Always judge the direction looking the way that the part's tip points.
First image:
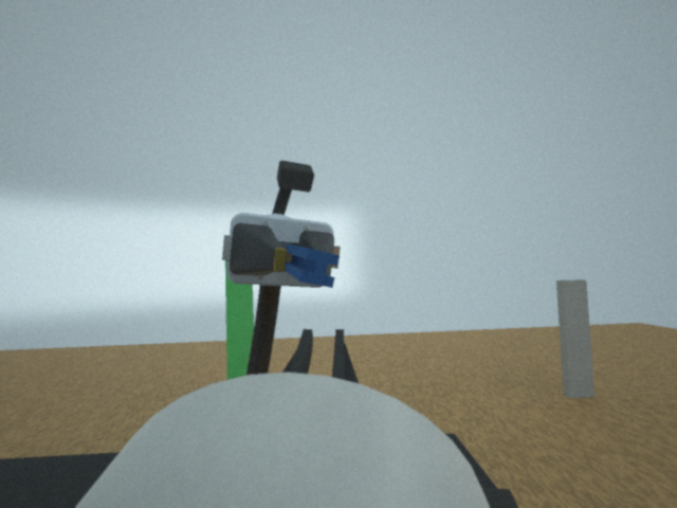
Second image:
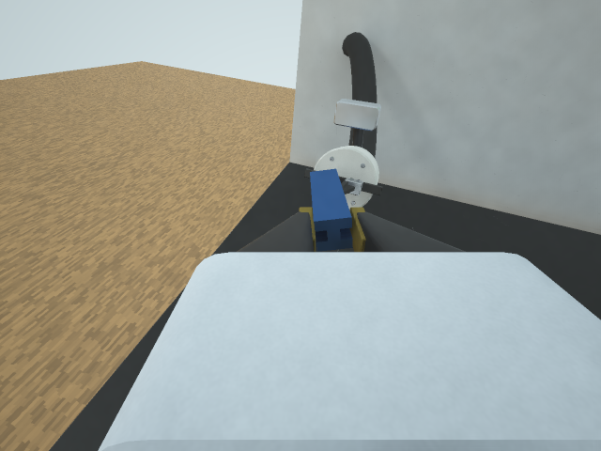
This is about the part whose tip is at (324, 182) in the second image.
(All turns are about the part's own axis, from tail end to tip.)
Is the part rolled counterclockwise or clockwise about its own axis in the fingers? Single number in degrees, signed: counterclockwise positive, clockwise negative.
8
